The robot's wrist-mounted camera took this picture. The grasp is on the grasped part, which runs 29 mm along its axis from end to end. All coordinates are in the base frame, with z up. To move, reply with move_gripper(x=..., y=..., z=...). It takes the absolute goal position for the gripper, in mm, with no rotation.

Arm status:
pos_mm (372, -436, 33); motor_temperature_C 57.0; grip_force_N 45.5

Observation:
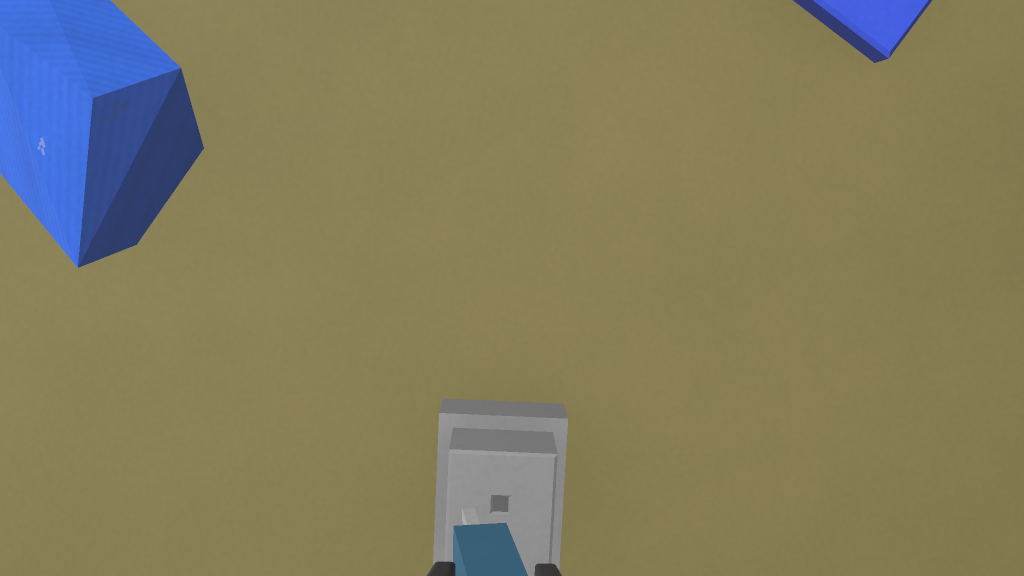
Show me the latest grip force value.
45.5 N
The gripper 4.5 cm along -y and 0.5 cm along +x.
move_gripper(x=377, y=-481, z=33)
